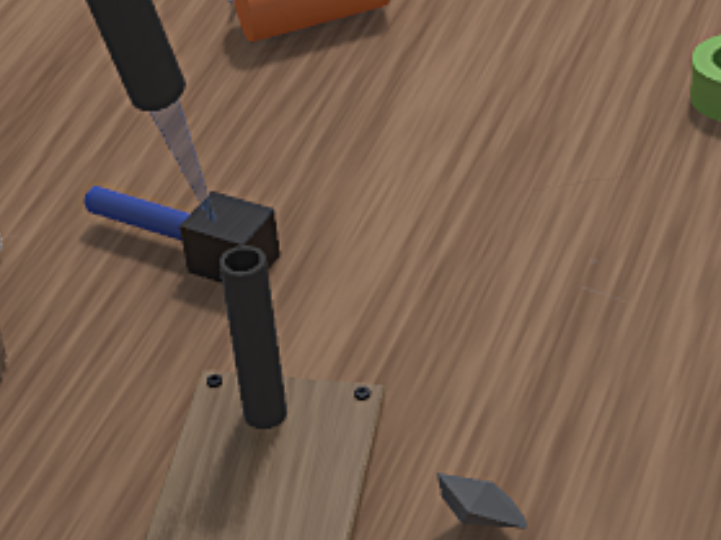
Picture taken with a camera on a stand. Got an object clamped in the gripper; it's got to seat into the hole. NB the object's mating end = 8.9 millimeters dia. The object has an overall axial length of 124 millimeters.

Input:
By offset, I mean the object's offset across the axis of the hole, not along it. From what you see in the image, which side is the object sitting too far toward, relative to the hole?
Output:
The left
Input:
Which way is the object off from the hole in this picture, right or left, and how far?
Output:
Left, 6.2 mm
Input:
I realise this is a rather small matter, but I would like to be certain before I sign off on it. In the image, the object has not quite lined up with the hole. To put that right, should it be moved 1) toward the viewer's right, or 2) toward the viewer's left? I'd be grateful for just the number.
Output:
1
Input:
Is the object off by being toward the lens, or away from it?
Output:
Away from the lens, 10.3 mm.
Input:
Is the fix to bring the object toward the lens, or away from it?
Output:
Toward the lens, 10.3 mm.
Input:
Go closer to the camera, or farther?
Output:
Closer.
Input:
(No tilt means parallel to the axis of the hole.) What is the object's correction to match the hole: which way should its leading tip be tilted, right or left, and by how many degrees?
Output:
Left, 10 degrees
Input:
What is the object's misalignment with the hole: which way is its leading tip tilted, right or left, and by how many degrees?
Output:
Right, 10 degrees
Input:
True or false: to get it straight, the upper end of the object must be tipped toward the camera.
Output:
False
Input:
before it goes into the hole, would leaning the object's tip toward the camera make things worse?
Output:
no
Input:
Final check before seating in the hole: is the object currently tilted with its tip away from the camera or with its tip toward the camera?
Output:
It is tilted with its tip 7° away from the camera.
